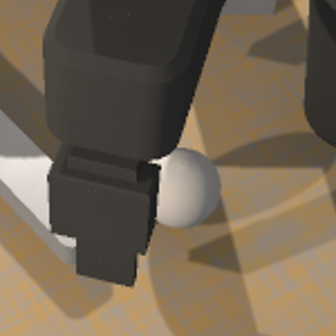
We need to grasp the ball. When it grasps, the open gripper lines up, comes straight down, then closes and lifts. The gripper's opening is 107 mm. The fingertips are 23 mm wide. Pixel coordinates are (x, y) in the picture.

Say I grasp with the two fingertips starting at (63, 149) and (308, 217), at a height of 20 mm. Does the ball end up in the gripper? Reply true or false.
true
